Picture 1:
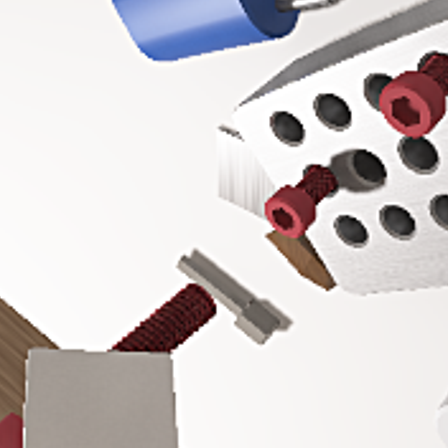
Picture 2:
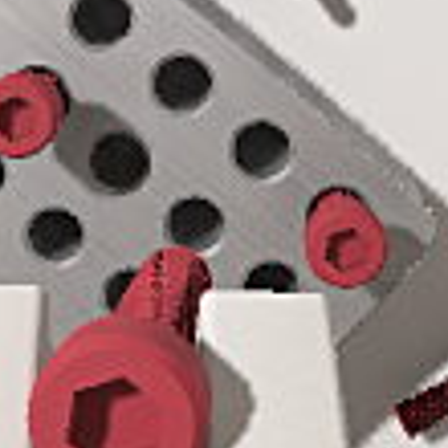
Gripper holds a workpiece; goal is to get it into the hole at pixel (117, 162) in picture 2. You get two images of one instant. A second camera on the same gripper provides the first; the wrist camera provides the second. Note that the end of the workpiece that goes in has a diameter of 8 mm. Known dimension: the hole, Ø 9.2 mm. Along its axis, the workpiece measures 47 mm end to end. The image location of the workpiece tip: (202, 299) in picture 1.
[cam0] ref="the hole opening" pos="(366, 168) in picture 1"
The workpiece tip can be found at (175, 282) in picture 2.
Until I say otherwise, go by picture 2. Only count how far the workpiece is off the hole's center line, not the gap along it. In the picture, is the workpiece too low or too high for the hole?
It's too high in the picture.

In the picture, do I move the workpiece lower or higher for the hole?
Move it lower in the picture.

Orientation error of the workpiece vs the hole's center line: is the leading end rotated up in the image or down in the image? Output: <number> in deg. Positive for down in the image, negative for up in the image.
+6

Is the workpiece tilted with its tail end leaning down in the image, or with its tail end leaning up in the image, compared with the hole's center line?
up

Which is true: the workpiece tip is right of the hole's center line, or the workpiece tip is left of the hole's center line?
right

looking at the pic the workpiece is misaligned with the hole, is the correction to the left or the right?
to the left
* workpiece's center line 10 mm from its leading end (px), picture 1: (164, 330)
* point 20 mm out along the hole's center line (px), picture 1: (327, 210)
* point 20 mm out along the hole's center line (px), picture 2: (102, 191)
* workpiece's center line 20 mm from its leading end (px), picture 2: (156, 327)
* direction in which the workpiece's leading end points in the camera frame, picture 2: [0.13, -0.31, 0.94]
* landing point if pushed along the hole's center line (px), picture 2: (202, 150)
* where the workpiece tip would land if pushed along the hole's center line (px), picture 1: (373, 123)

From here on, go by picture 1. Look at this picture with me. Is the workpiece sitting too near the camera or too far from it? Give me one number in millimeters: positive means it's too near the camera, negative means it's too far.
+12.5 mm

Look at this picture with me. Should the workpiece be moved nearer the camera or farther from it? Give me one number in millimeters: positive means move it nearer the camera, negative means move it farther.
-12.5 mm
